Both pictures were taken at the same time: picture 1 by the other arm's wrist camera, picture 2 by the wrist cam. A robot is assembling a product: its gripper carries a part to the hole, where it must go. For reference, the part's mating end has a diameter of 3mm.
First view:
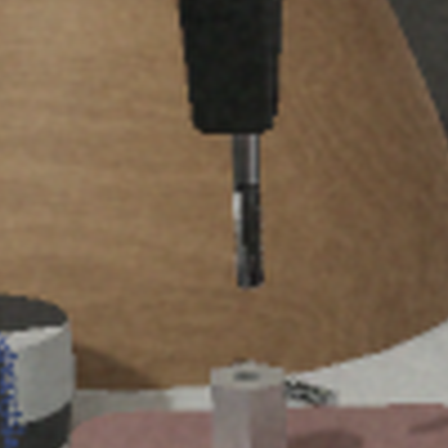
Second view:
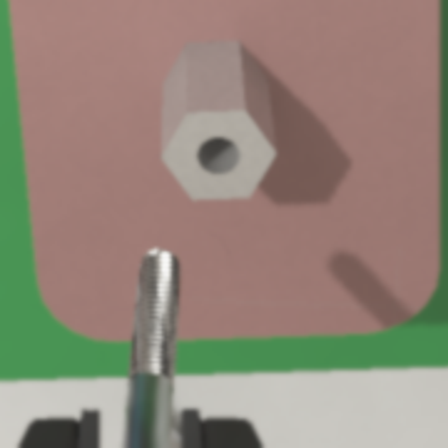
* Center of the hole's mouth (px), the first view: [248, 376]
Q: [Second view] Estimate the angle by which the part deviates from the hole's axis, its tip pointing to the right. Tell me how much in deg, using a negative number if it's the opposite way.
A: 2
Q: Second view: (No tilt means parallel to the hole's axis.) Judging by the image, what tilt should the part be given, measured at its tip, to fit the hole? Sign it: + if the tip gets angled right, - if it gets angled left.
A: -2°
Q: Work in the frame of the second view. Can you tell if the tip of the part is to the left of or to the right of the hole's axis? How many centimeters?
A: Left, 0.44 cm
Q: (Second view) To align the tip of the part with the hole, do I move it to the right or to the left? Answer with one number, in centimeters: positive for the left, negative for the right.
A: -0.44
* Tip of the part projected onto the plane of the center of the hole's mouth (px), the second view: [162, 164]
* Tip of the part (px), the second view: [160, 266]
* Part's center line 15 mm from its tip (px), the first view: [245, 143]
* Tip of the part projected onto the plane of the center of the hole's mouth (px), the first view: [254, 390]
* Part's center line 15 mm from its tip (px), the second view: [146, 440]
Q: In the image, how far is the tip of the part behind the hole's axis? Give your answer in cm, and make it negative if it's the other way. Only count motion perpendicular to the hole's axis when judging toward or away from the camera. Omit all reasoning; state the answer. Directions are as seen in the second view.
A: 0.08
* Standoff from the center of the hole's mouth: 1.16 cm
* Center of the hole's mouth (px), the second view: [218, 155]
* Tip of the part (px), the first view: [250, 284]
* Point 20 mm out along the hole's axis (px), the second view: [227, 346]
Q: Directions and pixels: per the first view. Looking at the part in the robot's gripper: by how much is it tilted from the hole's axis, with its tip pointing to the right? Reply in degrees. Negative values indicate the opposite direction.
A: 0
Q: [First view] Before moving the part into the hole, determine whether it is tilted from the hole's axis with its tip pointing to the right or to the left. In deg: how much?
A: 0°
